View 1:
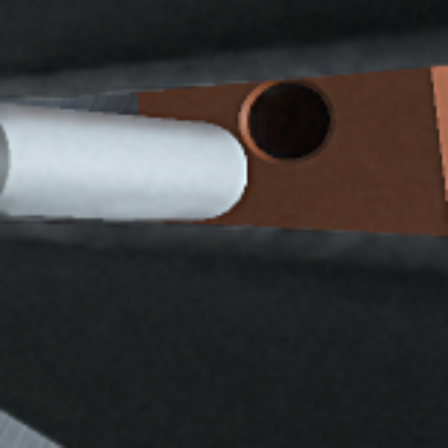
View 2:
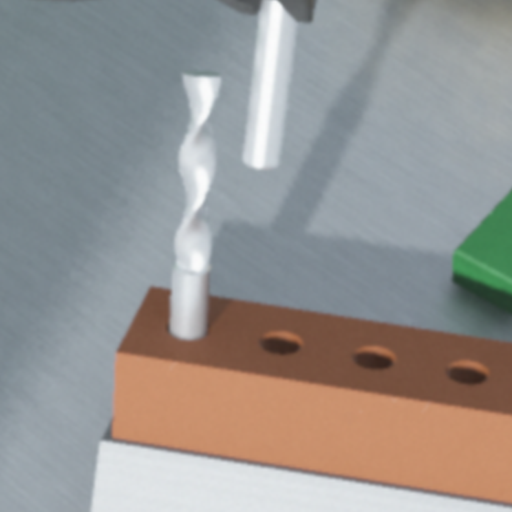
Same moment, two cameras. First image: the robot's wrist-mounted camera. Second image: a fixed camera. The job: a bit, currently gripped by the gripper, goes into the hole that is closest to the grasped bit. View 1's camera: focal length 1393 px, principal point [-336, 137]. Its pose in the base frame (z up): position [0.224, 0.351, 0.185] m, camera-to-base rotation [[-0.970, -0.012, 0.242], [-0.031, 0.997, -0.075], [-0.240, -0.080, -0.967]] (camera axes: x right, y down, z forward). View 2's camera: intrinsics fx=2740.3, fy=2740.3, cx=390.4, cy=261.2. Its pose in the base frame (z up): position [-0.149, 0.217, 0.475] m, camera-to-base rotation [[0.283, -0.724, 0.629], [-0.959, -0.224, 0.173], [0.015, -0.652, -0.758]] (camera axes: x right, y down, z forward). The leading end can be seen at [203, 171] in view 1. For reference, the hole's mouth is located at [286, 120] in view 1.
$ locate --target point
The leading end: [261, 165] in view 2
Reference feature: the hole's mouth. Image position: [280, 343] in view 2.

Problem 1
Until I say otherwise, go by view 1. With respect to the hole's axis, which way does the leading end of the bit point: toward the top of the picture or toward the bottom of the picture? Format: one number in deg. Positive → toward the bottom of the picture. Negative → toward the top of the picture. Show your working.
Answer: Leading end at [203, 171]
20 mm back along its center line: [77, 165]
If it were straight, that would be at [133, 163]
The difference has a component of 0.3 px toward the bottom of the picture
At about 14.23 px/mm, that's 0.3 / 14.23 = 0.0 mm
Its back end leans asin(0.0 / 20) = 0° that way
So: 0

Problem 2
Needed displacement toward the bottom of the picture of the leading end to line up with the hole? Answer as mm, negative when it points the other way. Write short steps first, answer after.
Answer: Leading end at [203, 171], hole at [286, 120]
Gap along the axis ≈ 41.5 mm
Pushed straight in, it lands at [300, 181]
Its miss has a component of 60.5 px toward the bottom of the picture
Scale that way ≈ 9.42 px/mm
Offset = 60.5 / 9.42 = 6.4 mm
So: -6.4

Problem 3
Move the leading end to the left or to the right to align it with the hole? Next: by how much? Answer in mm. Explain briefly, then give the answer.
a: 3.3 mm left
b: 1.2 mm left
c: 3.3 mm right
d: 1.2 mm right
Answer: Leading end at [203, 171], hole at [286, 120]
Gap along the axis ≈ 41.5 mm
Pushed straight in, it lands at [300, 181]
Its miss has a component of 12.2 px to the right
Scale that way ≈ 10.18 px/mm
Offset = 12.2 / 10.18 = 1.2 mm
So: b

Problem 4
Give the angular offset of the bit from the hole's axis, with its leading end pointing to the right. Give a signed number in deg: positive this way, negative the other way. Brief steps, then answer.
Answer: Leading end at [203, 171]
20 mm back along its center line: [77, 165]
If it were straight, that would be at [133, 163]
The difference has a component of 57.8 px to the left
At about 14.29 px/mm, that's 57.8 / 14.29 = 4.0 mm
Its back end leans asin(4.0 / 20) = 12° that way, so its leading end points to the right
So: +12
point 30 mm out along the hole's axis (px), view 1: [220, 102]
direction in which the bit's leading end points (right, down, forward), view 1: [0.72, 0.04, 0.69]
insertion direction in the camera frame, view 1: [0.56, 0.05, 0.82]
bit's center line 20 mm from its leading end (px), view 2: [272, 70]
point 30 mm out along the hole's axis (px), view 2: [289, 218]
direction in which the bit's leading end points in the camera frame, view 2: [-0.13, 0.95, 0.30]
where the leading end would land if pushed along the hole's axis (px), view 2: [250, 340]

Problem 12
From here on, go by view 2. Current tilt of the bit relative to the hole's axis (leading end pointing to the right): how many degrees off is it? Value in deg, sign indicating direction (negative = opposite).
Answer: -3

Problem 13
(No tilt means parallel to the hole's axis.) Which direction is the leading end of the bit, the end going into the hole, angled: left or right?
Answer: left
